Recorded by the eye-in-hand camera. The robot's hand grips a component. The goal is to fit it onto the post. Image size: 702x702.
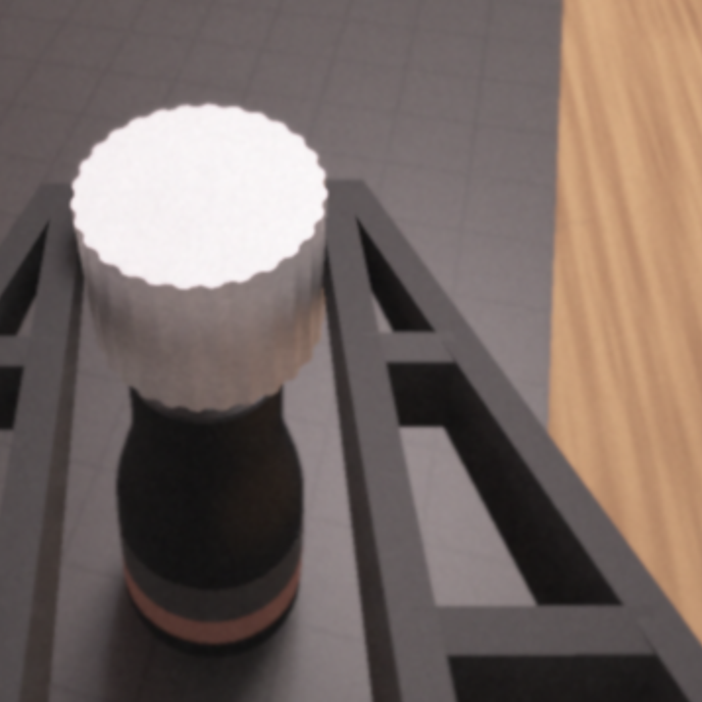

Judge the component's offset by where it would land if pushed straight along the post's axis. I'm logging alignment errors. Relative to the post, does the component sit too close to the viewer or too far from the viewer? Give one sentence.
It sits too close to the viewer.
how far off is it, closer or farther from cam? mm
closer, 5.8 mm
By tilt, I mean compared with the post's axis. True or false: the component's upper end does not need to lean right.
false
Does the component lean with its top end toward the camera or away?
toward
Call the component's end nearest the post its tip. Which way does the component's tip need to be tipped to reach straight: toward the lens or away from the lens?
Toward the lens, by 3°.
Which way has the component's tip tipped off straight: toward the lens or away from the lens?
Away from the lens, by 3°.
